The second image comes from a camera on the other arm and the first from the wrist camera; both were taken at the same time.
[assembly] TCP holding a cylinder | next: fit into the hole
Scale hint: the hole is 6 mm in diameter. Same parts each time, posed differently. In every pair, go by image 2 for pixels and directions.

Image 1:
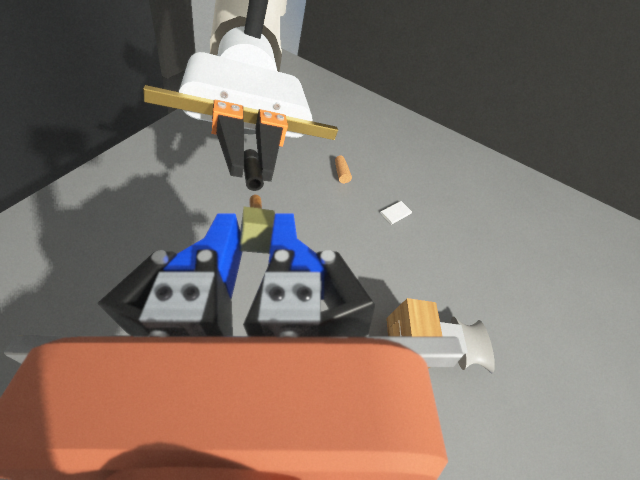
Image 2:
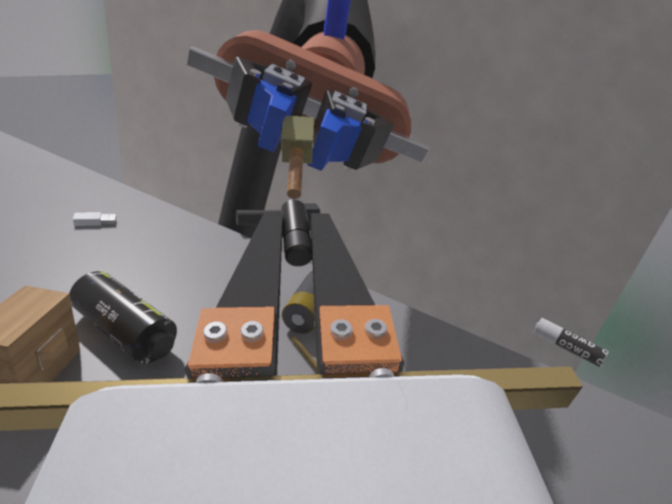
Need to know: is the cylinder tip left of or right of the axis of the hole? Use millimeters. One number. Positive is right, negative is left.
+0.9

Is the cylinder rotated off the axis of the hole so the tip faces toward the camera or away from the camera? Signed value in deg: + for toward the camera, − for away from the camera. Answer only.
-15.6
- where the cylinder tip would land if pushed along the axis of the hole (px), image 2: (296, 211)
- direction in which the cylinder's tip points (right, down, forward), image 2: [0.01, 0.82, -0.57]
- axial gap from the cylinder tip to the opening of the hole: 12.1 mm

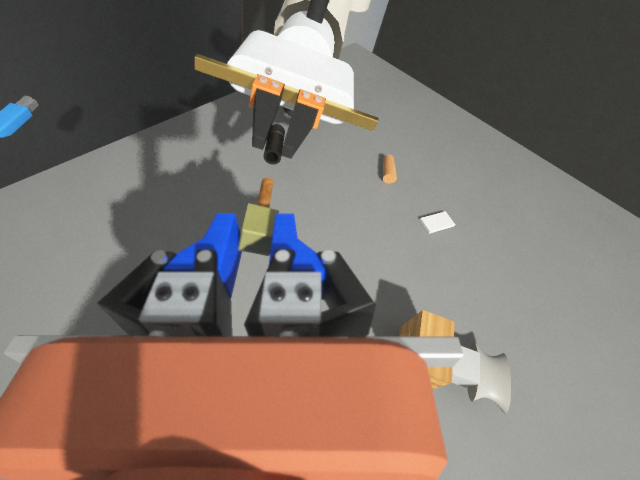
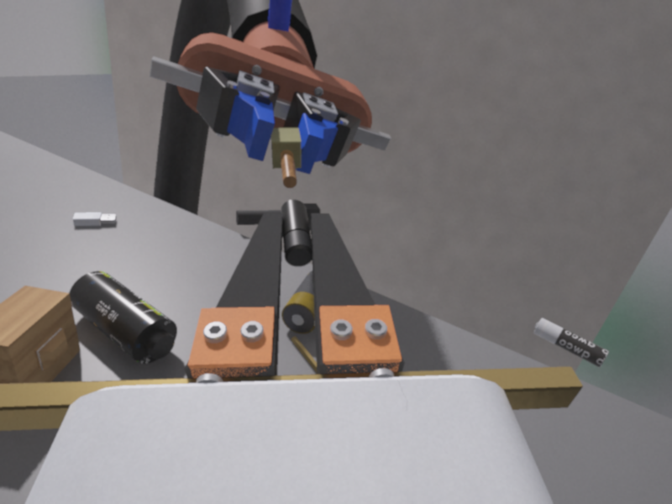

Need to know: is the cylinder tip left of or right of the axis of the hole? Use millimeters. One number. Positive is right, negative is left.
0.0

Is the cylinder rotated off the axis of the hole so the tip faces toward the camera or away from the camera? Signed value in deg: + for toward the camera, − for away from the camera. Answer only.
0.0
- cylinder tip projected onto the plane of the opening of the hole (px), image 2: (293, 210)
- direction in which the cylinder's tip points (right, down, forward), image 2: [0.15, 0.62, -0.77]
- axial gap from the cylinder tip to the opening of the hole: 20.3 mm

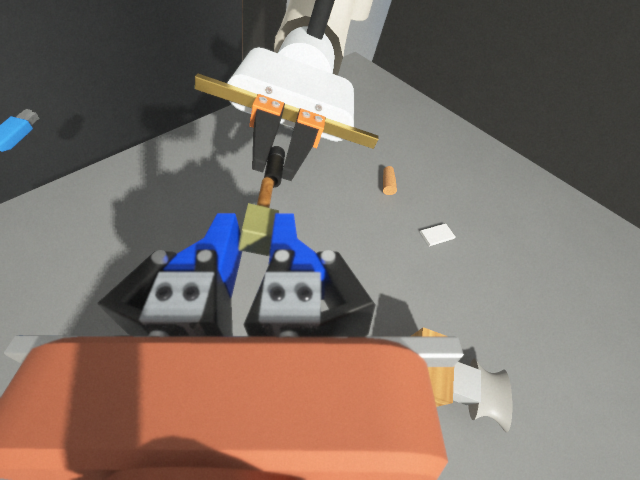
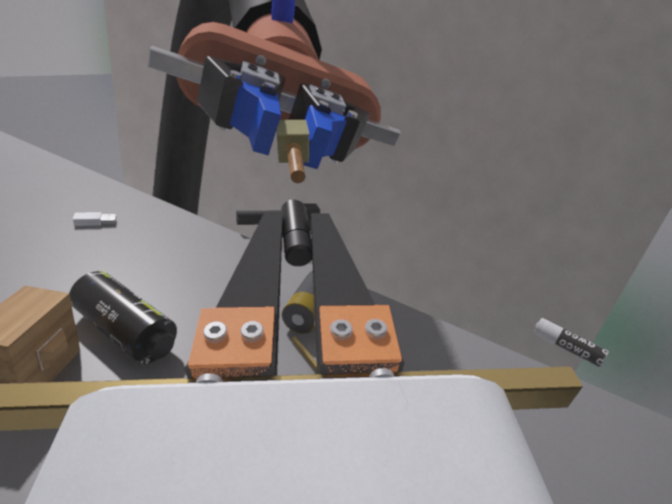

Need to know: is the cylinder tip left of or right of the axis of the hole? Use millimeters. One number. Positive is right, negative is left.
+3.3

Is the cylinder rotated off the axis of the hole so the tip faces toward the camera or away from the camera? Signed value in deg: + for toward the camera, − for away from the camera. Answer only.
0.0
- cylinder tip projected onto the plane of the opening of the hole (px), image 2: (300, 192)
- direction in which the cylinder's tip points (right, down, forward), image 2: [0.15, 0.62, -0.77]
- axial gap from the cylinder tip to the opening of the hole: 11.2 mm
